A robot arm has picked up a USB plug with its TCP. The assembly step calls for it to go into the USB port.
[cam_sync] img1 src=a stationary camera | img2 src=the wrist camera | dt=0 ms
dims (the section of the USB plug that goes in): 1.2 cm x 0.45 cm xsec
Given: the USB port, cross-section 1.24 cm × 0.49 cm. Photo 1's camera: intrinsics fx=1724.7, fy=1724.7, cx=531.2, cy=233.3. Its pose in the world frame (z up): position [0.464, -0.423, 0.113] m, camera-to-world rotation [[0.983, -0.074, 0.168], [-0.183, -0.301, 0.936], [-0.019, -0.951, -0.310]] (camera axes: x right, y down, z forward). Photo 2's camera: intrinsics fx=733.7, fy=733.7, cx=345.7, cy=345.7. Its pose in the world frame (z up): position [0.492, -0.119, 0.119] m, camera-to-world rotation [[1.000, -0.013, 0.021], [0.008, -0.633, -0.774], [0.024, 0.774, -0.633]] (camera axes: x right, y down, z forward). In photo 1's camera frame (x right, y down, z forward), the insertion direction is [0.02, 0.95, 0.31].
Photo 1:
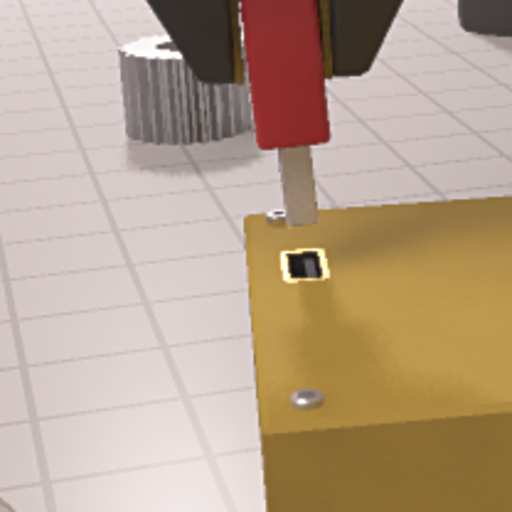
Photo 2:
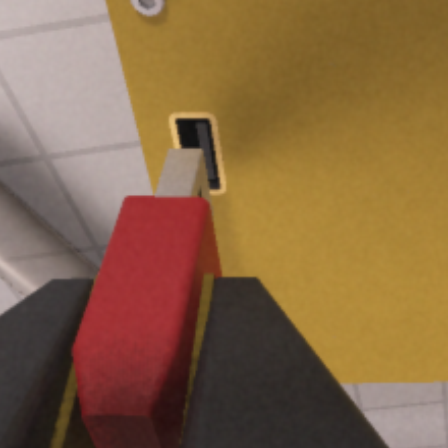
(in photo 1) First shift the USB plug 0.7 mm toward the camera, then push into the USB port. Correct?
Not yet. Tilt the USB plug's rear end 3 degrees right, pivoting on its tip. Then make that move, and push it straight in.
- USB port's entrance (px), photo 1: [304, 265]
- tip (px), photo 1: [301, 214]
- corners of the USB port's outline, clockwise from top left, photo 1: [285, 253], [318, 250], [324, 277], [289, 280]
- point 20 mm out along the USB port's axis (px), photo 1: [295, 132]
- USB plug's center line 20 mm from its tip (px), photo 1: [285, 79]
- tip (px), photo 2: [192, 184]
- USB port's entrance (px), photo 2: [199, 155]
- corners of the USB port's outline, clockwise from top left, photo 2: [174, 117], [210, 117], [221, 189], [188, 190]
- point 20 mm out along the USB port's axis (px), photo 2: [182, 252]
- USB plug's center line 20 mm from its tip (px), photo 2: [166, 290]
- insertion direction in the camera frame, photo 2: [-0.02, -0.77, 0.63]
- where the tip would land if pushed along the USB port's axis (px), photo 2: [198, 151]
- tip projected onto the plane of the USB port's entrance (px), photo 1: [304, 263]
